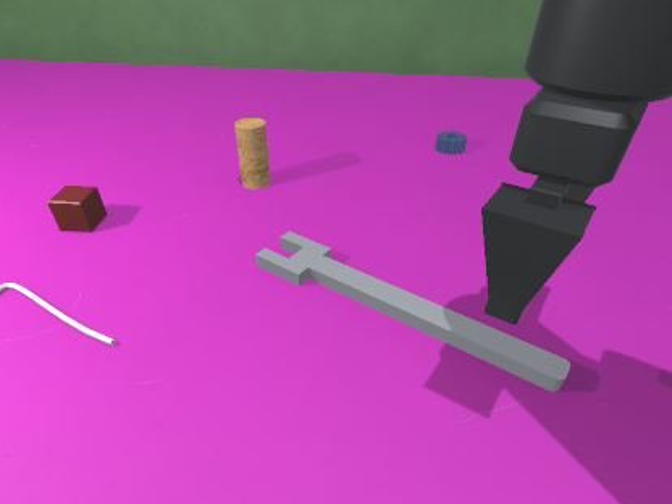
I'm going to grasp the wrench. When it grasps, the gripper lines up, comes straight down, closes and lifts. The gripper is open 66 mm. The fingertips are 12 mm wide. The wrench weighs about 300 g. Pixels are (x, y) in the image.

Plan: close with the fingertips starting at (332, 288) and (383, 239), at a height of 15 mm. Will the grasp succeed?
No
